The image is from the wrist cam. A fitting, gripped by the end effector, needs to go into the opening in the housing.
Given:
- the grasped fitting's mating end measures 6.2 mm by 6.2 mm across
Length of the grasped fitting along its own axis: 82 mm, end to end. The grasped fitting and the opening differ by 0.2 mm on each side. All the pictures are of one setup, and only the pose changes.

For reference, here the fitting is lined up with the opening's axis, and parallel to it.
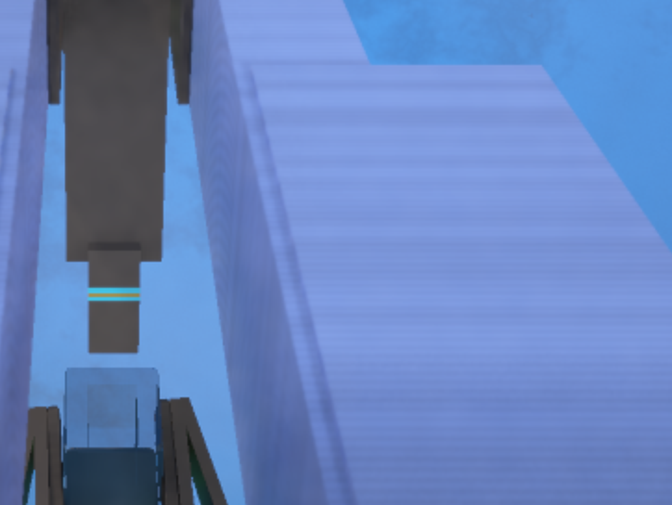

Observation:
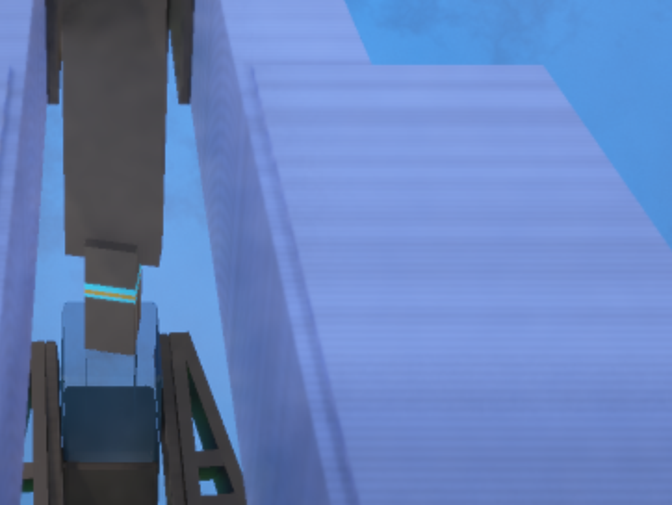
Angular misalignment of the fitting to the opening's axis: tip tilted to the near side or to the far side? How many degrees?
0°

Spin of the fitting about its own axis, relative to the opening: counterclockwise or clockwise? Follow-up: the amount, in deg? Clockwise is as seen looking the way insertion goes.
Clockwise, 10°

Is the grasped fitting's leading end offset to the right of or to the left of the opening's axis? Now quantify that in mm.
0 mm
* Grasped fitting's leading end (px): (113, 333)
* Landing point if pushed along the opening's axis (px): (113, 347)
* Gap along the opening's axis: 2 mm

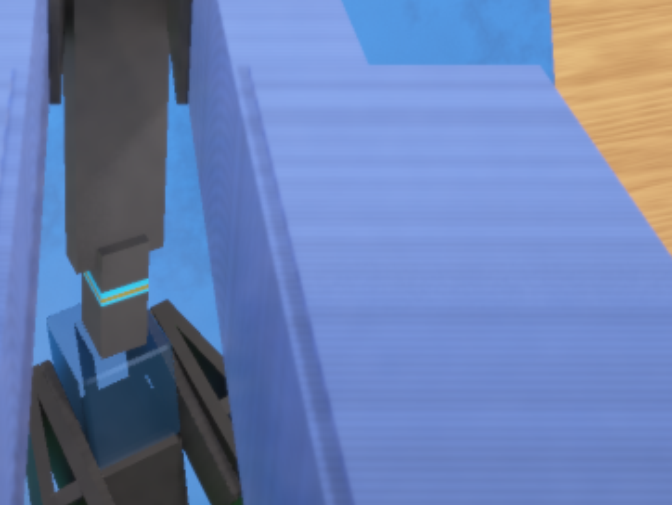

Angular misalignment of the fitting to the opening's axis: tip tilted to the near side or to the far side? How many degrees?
Far side, 3°

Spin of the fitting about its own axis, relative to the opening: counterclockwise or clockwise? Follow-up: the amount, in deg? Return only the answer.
Clockwise, 1°

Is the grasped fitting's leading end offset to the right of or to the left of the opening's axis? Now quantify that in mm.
Right, 1 mm
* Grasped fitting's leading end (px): (114, 334)
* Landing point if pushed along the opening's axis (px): (114, 338)
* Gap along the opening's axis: 1 mm

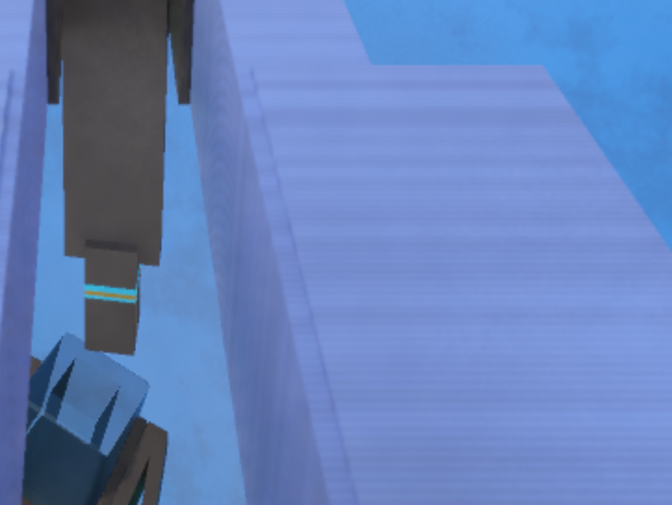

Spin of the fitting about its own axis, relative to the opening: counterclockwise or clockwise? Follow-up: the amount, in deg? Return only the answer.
Counterclockwise, 20°

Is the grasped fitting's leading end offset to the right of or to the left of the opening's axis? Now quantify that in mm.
Right, 1 mm
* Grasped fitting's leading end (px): (112, 334)
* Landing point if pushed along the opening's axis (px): (105, 356)
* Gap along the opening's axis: 4 mm

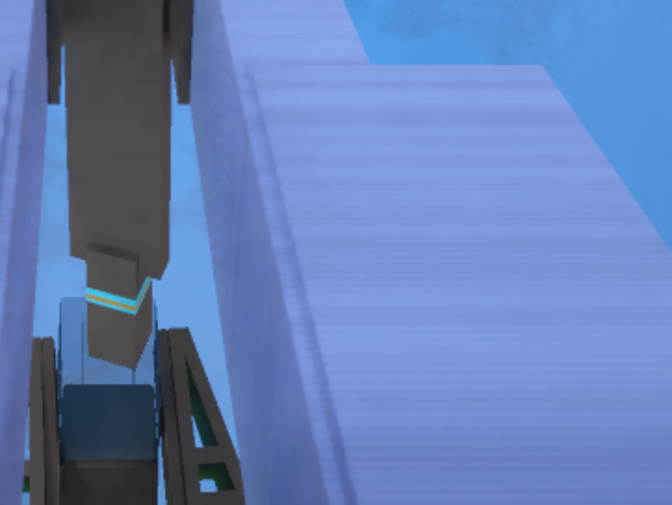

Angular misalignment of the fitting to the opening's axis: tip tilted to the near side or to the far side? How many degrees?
Near side, 1°

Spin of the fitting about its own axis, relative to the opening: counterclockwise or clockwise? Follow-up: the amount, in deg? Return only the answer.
Clockwise, 21°

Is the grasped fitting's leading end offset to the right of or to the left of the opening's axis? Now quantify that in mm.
Right, 1 mm
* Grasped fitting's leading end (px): (120, 345)
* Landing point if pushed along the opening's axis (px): (120, 346)
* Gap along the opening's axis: 0 mm

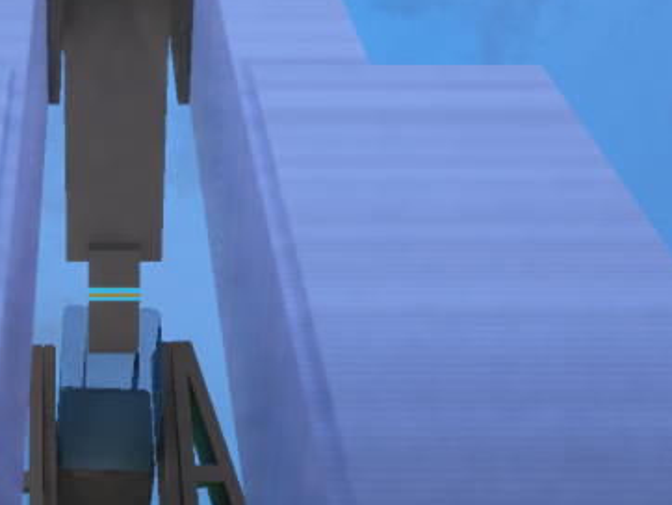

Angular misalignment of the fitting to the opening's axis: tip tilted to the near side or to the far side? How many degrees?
Near side, 3°

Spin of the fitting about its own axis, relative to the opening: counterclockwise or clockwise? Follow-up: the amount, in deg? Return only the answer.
0°
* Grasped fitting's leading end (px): (113, 334)
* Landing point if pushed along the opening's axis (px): (112, 336)
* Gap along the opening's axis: 0 mm

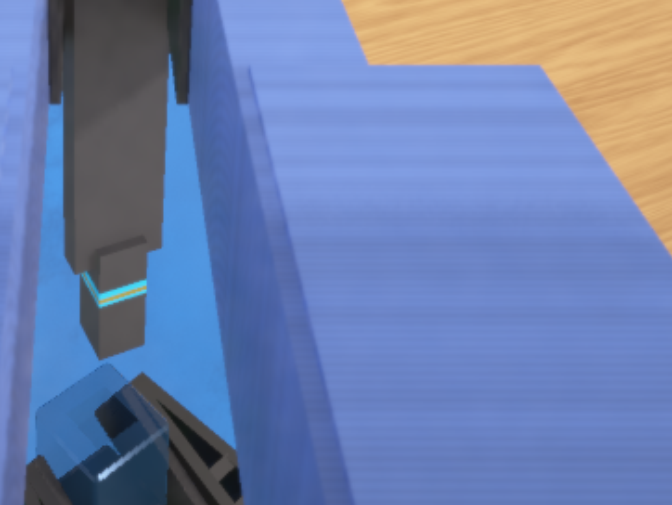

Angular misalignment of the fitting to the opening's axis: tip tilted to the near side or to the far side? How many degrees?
0°

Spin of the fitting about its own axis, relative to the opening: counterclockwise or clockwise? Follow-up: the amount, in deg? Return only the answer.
Clockwise, 16°

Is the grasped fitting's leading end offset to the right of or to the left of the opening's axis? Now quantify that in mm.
Right, 1 mm
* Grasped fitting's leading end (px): (111, 335)
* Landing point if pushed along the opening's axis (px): (111, 393)
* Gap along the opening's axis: 10 mm

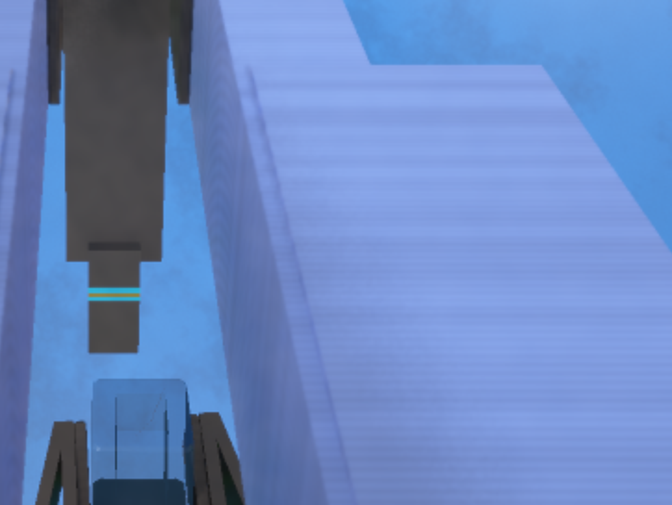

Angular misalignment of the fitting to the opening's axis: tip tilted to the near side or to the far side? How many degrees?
Far side, 11°

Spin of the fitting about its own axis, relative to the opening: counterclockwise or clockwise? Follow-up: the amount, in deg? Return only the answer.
0°

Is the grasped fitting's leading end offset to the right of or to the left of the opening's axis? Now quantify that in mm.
Left, 4 mm
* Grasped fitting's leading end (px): (113, 334)
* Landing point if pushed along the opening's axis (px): (112, 413)
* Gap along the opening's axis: 12 mm
